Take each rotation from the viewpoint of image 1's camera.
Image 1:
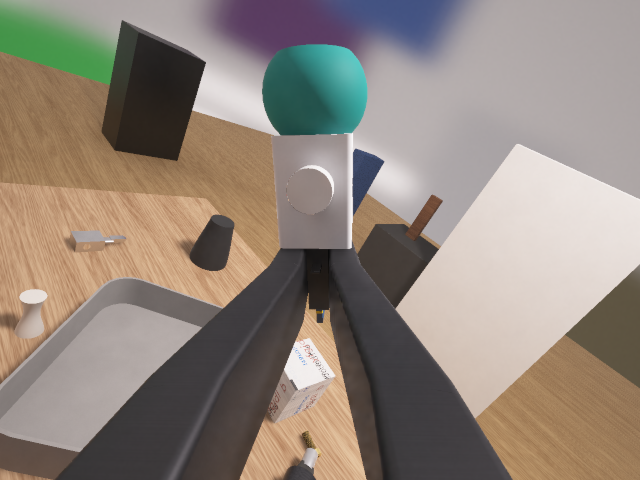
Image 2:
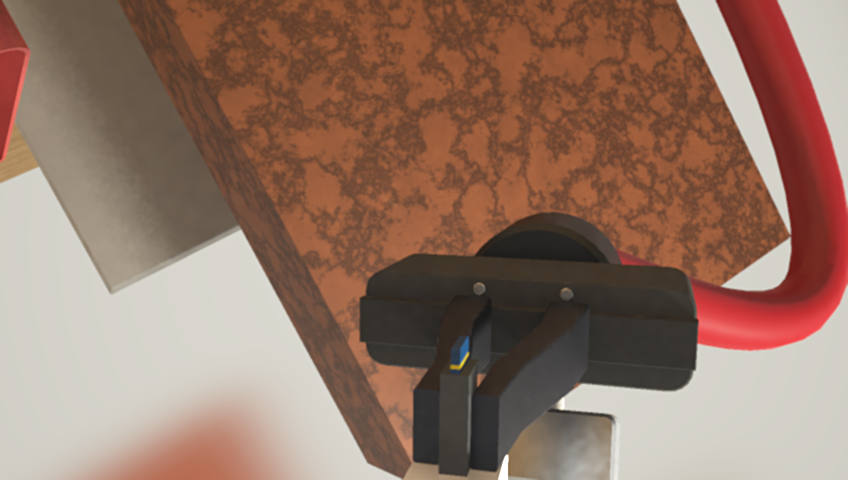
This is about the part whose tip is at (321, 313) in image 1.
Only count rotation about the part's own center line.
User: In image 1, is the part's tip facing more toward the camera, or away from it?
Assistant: Away
